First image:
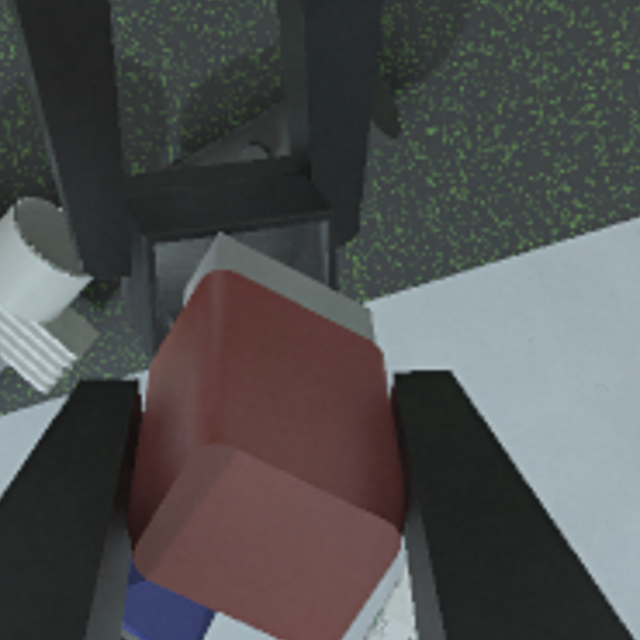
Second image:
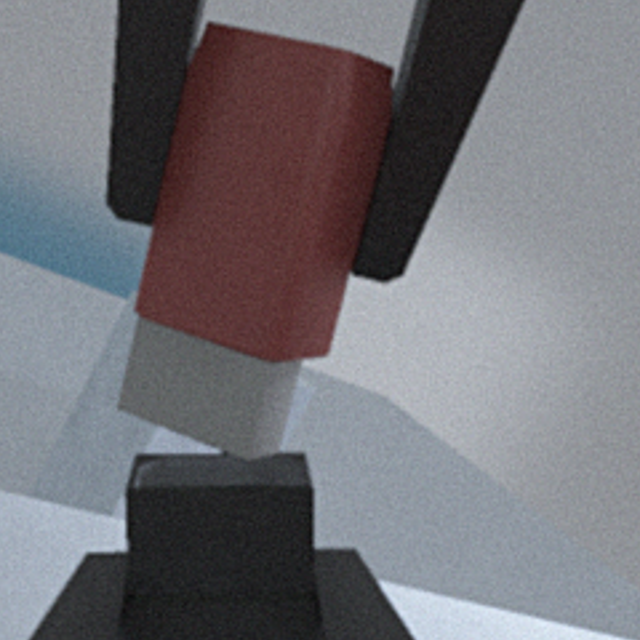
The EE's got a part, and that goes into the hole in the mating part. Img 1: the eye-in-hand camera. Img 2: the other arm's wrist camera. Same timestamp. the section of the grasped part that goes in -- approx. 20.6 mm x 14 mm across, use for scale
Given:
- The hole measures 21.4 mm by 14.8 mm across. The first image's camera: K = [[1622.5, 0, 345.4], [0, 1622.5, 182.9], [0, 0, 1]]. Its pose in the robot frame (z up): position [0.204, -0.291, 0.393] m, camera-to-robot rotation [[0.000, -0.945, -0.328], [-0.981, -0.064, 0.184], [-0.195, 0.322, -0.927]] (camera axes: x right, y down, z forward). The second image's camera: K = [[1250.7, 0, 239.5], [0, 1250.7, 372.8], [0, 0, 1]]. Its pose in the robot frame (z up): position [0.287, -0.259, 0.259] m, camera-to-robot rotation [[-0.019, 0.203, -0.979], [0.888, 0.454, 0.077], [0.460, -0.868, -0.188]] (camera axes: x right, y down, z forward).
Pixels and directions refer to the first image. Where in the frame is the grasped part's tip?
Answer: (267, 317)

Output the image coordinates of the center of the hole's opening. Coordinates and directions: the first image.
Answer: (244, 289)

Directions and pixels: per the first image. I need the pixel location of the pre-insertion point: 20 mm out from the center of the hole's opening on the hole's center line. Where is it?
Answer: (286, 356)

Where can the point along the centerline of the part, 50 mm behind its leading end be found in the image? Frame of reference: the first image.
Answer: (267, 544)

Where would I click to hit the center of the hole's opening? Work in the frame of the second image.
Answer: (219, 469)

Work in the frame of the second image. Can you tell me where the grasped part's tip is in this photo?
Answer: (208, 429)

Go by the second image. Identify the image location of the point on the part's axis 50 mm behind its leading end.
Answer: (299, 54)

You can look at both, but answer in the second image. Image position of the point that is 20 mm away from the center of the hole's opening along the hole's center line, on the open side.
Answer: (217, 320)

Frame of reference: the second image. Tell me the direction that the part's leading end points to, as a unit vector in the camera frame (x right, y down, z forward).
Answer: [-0.23, 0.95, 0.19]

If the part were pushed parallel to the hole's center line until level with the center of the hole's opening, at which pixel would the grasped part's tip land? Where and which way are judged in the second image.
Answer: (208, 465)

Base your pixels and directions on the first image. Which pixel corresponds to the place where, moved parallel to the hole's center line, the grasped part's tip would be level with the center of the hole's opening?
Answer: (257, 301)

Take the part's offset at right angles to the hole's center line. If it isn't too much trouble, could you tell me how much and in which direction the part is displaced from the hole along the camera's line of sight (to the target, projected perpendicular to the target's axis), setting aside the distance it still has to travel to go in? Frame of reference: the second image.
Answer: 1.9 mm away from the camera

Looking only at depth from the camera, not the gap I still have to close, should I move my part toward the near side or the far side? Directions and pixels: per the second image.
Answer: Toward the near side.

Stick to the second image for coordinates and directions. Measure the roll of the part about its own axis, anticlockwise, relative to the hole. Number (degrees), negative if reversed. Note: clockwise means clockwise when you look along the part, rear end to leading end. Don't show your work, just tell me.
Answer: -31

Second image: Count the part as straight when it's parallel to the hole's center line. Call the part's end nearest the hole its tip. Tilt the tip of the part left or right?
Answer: Right
